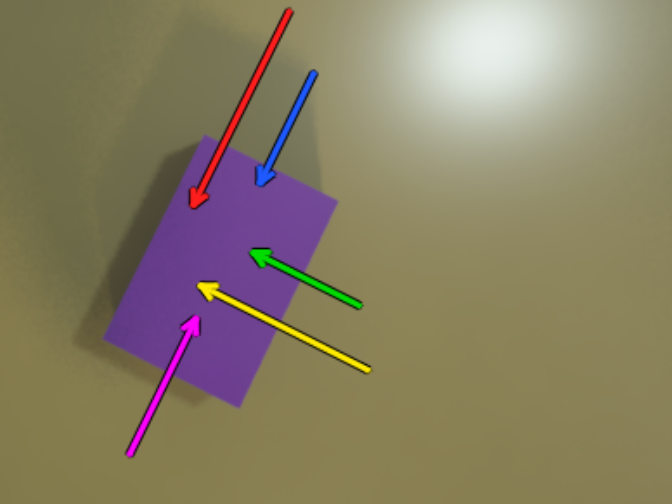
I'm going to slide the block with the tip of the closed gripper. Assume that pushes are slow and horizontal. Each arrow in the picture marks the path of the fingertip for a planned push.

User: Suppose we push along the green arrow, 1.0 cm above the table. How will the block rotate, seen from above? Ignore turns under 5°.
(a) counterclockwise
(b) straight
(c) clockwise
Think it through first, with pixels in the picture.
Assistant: The push goes from (359, 305) to (253, 252).
In the picture, it goes mostly left.
The center of mass is at (220, 263).
The push's line passes above the center of mass.
Pushing left, above the center of mass, turns it counterclockwise.
Answer: a
